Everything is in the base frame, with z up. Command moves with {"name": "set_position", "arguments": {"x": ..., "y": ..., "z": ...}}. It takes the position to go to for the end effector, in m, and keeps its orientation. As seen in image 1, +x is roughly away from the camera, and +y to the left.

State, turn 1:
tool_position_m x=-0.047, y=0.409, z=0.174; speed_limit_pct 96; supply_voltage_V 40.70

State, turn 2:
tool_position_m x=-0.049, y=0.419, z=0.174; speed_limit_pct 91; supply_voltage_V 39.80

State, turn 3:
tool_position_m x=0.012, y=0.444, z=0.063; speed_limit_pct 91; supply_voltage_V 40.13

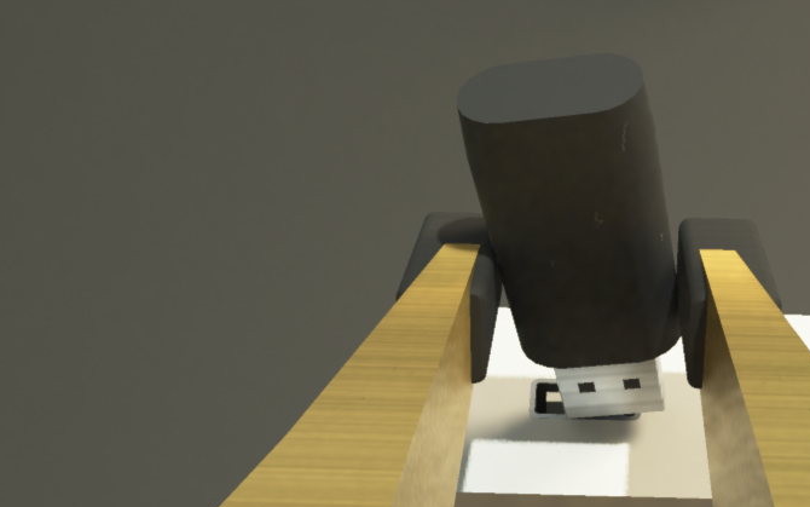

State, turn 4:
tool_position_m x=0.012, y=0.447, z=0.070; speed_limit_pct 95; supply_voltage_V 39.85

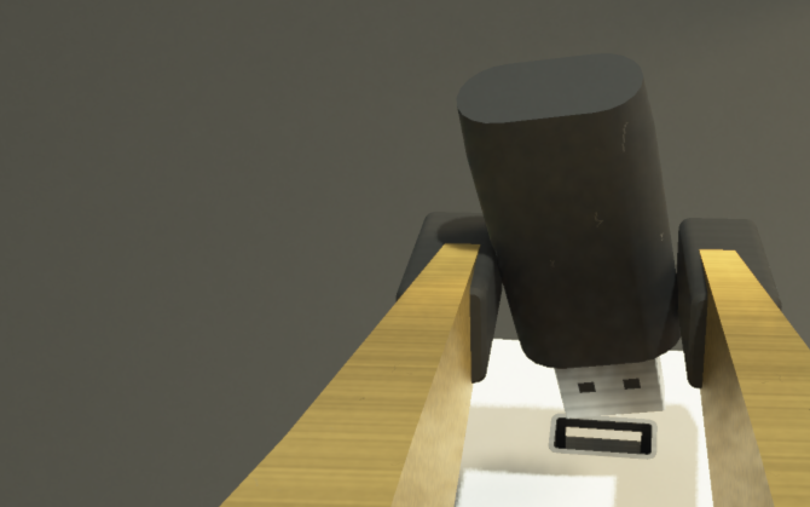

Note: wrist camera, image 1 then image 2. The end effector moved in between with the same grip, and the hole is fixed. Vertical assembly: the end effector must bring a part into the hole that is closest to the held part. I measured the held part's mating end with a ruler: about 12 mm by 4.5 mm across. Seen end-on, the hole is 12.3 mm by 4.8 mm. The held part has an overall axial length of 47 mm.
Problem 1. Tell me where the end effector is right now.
x=0.012, y=0.447, z=0.070
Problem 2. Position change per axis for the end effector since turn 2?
x=0.061, y=0.028, z=-0.104
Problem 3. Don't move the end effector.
{"name": "set_position", "arguments": {"x": 0.012, "y": 0.447, "z": 0.070}}
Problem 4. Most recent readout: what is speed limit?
95%
